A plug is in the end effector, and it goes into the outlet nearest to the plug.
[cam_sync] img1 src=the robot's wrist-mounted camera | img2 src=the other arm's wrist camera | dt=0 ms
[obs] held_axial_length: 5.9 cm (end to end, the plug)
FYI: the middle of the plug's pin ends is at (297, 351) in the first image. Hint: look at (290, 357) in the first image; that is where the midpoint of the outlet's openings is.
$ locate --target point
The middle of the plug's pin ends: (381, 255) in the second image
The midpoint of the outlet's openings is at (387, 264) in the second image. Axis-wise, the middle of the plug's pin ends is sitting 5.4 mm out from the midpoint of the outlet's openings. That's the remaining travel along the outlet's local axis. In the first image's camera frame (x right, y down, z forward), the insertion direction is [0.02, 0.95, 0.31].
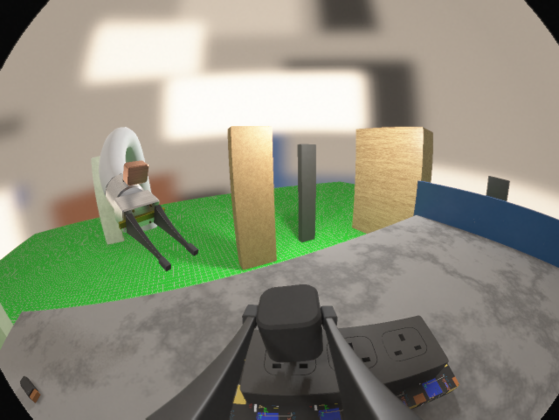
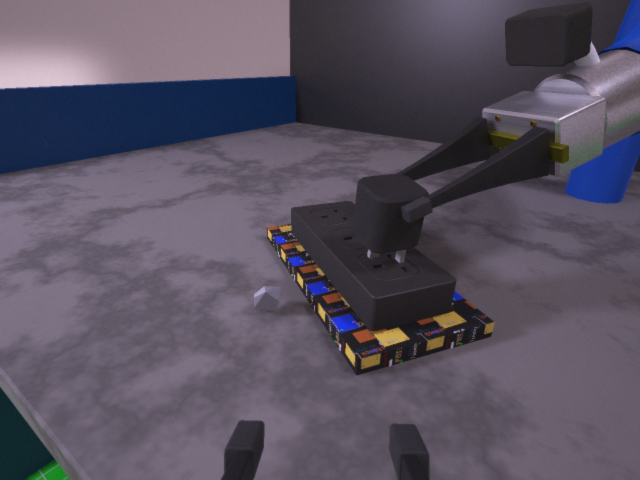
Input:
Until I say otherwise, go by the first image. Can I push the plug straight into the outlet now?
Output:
Not yet. Swing the plug's back end 7° right, pivoting on its tip. Shift the plug 0.6 cm left and 0.2 cm toward the camera. Then slide it straight in.
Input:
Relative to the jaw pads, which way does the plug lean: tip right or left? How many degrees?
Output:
9° right
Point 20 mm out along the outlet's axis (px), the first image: (289, 344)
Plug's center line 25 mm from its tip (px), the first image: (294, 334)
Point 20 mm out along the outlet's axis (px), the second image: (389, 241)
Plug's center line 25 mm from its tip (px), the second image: (386, 227)
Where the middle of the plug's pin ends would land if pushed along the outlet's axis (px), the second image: (380, 261)
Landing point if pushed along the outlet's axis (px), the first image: (297, 355)
